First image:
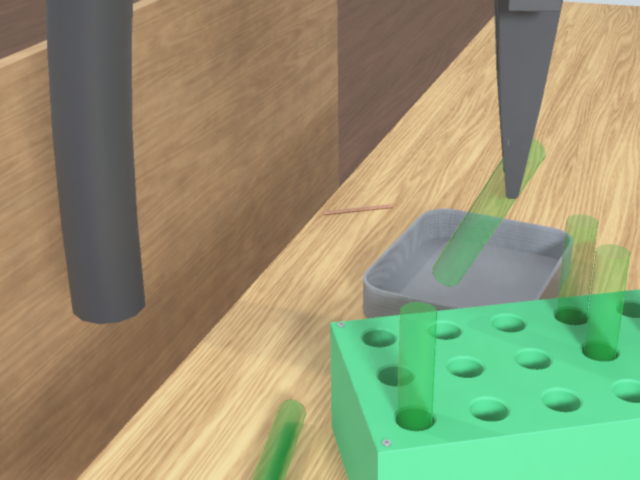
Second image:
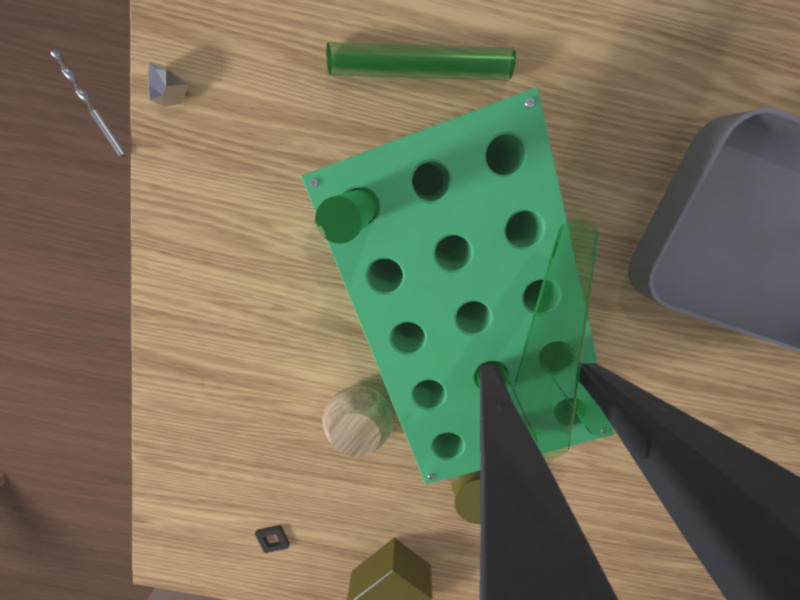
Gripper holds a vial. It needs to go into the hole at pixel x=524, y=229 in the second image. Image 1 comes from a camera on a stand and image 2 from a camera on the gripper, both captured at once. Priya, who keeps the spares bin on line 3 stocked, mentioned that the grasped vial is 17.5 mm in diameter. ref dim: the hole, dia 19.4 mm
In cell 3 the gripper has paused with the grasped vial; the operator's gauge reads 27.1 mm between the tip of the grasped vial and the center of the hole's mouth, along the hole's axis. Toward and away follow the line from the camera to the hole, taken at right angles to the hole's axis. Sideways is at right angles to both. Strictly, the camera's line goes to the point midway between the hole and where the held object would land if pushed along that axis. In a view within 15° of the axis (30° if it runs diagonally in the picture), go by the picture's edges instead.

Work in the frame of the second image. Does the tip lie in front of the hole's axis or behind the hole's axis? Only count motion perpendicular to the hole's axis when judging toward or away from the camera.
Behind
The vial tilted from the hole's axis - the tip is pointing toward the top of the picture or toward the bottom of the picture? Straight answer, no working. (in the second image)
Up
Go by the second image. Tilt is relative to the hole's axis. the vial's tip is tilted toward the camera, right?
no
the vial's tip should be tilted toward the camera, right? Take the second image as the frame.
yes
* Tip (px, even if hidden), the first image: (445, 274)
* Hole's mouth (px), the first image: (444, 329)
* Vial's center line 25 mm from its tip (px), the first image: (462, 250)
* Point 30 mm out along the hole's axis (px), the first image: (446, 284)
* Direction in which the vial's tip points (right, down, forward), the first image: [-0.26, 0.58, 0.77]
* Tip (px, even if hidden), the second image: (577, 235)
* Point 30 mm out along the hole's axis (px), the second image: (542, 238)
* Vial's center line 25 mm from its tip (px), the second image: (571, 263)
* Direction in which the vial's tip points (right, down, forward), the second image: [0.40, -0.59, 0.70]
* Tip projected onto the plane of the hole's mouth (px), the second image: (557, 227)
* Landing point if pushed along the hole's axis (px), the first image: (444, 314)
